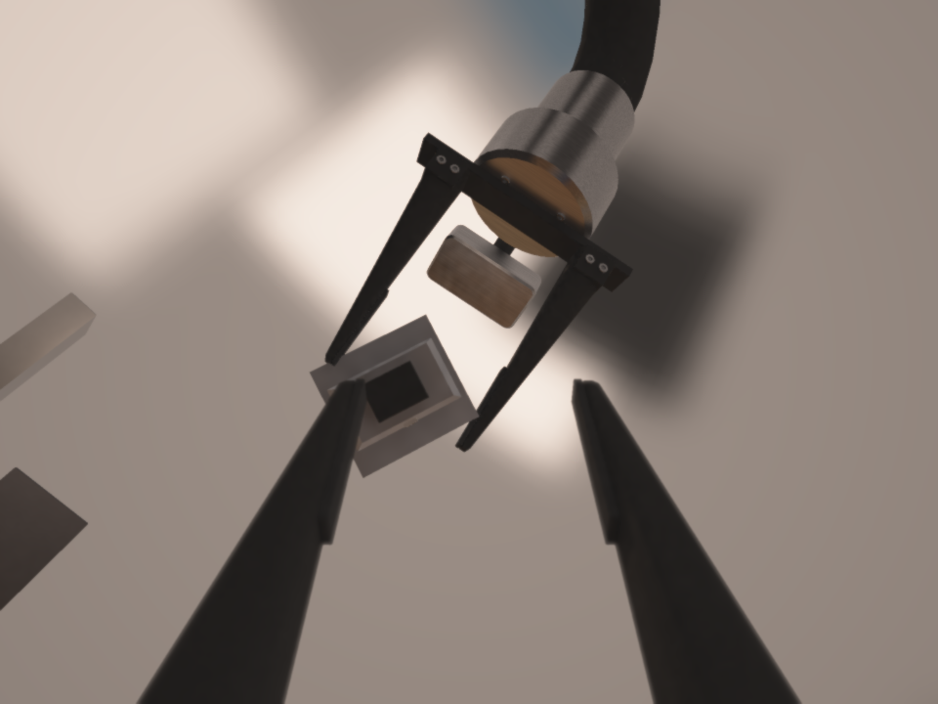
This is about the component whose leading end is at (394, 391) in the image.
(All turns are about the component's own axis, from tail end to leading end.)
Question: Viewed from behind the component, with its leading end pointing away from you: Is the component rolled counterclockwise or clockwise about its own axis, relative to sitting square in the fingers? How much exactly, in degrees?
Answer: 30 degrees counterclockwise
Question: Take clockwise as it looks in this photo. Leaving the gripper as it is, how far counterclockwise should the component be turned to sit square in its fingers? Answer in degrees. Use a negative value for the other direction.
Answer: 30
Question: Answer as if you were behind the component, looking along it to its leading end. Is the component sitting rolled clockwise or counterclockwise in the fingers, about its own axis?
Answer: Counterclockwise
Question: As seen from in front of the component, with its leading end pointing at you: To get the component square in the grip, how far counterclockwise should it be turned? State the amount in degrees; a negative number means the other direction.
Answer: 30
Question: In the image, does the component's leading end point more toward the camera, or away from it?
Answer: Toward
